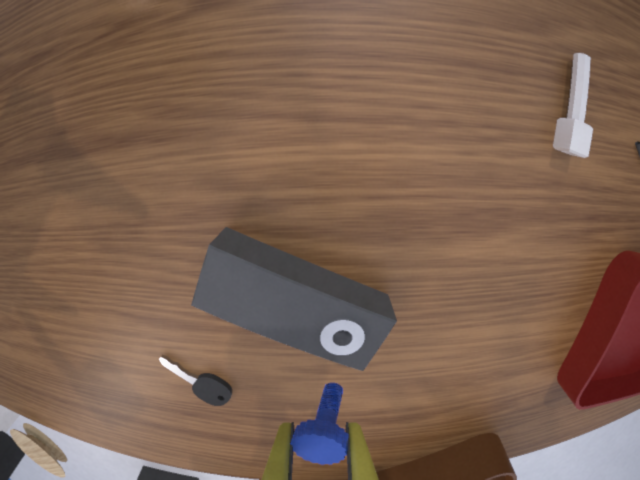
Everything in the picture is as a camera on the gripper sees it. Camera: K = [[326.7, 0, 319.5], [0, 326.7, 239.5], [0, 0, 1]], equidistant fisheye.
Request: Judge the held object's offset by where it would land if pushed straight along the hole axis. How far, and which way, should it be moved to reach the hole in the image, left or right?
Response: 4 mm right
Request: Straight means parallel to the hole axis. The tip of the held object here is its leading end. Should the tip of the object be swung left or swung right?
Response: It should be swung left.
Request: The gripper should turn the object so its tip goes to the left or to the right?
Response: So the tip goes to the left.
